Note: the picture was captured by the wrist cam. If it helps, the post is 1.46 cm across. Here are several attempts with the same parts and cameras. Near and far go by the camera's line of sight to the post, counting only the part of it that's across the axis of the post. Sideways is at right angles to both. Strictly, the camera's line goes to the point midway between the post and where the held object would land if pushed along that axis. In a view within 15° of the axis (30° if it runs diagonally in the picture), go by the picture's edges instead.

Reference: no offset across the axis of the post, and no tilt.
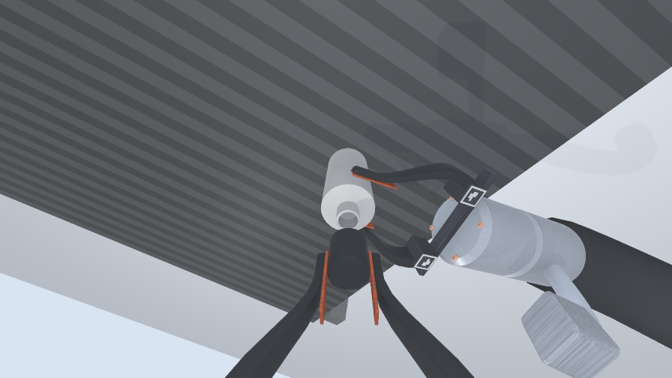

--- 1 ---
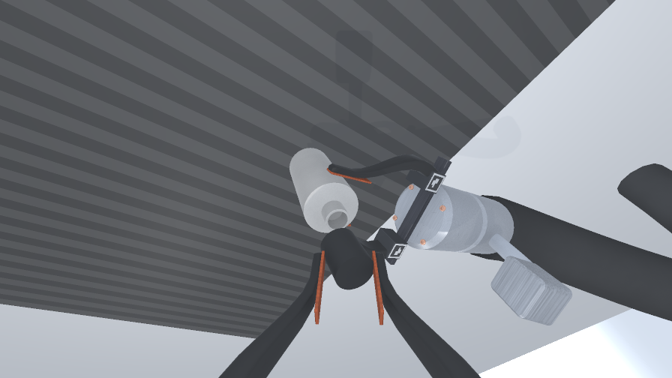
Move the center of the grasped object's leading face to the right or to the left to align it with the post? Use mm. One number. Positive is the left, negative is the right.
-5.6
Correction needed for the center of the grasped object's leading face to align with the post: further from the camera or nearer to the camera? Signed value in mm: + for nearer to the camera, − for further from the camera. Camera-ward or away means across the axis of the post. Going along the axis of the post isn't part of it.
1.7
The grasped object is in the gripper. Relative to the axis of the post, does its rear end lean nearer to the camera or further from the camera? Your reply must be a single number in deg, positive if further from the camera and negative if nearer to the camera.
3
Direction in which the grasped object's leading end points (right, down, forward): [-0.34, -0.42, 0.84]

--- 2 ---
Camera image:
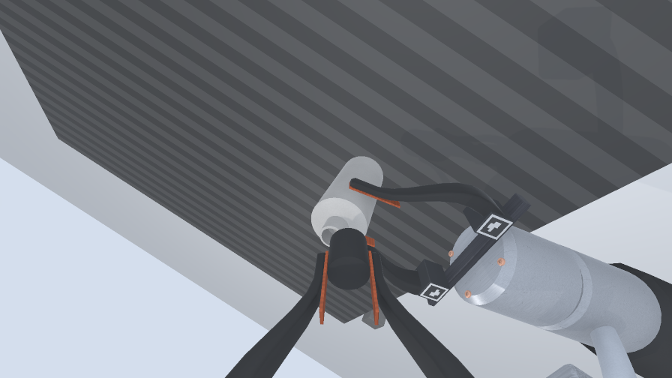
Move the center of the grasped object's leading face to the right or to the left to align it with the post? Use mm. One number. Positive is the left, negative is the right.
9.6
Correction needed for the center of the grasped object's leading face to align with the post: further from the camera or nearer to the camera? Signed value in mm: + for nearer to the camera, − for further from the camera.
-6.0
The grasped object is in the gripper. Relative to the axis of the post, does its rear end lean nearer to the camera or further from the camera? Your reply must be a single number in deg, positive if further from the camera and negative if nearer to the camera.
-5
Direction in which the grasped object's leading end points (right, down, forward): [0.04, -0.43, 0.90]

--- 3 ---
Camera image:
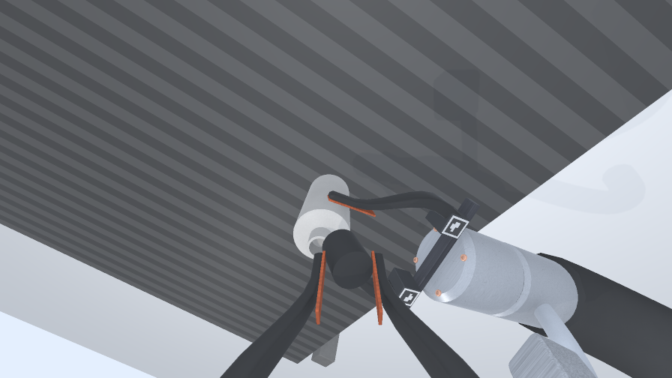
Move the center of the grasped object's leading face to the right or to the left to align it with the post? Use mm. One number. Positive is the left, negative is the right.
11.0
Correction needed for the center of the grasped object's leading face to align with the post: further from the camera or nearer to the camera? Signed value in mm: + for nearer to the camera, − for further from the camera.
-7.3
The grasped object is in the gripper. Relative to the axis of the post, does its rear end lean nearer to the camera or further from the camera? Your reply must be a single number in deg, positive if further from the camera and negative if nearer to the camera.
-2
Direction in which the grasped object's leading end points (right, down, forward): [-0.26, -0.30, 0.92]

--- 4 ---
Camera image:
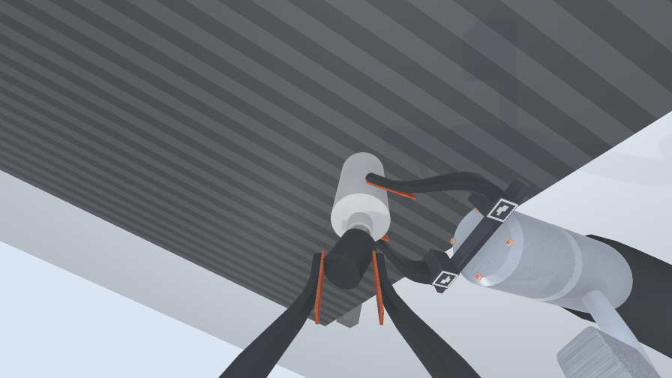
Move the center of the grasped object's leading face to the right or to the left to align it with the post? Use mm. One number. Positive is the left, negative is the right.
0.1
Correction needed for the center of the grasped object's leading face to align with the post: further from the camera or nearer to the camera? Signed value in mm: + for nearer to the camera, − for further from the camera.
1.6
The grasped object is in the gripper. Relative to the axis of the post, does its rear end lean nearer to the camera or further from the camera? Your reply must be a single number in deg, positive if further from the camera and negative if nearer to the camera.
0
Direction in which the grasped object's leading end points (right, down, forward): [0.44, -0.38, 0.81]

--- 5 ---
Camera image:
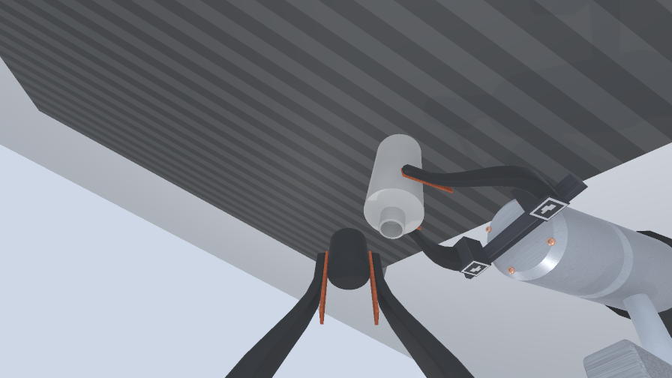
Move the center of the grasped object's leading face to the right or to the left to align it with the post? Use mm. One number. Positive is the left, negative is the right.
-21.5
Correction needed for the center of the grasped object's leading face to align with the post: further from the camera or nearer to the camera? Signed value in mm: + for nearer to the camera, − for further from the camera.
2.8
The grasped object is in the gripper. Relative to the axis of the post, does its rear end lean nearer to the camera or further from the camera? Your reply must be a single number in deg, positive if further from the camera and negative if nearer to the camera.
-10
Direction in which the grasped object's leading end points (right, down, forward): [0.04, -0.43, 0.90]

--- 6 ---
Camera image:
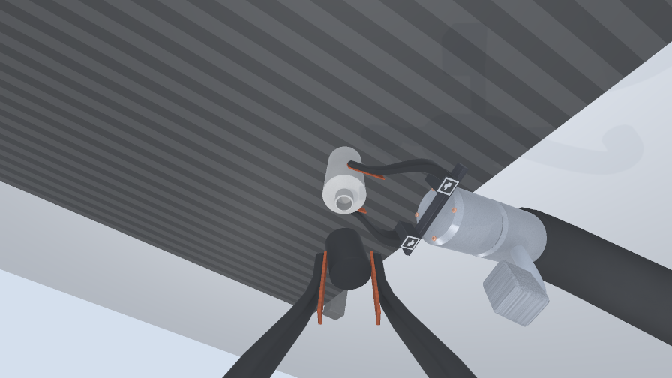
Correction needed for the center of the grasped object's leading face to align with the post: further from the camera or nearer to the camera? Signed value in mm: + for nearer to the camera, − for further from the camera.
-10.7
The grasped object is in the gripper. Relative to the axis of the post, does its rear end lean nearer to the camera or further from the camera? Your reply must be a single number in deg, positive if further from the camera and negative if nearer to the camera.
0
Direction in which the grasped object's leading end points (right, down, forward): [-0.13, -0.43, 0.89]

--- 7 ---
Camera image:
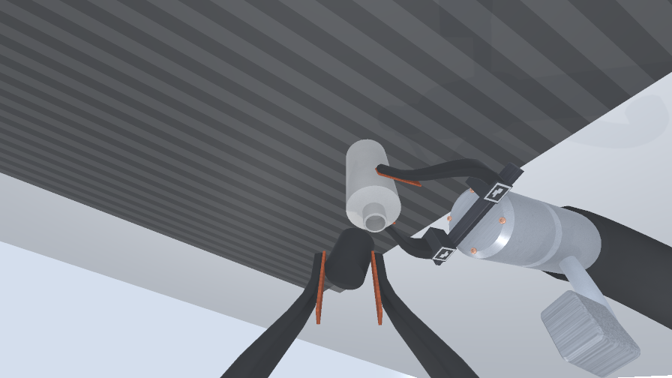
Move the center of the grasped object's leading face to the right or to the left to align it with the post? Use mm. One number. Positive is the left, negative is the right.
-11.6
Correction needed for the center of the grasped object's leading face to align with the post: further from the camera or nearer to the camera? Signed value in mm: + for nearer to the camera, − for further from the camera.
-5.4
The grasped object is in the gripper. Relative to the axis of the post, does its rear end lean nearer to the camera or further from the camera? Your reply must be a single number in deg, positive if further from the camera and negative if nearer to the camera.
-6
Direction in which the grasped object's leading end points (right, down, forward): [0.32, -0.44, 0.84]
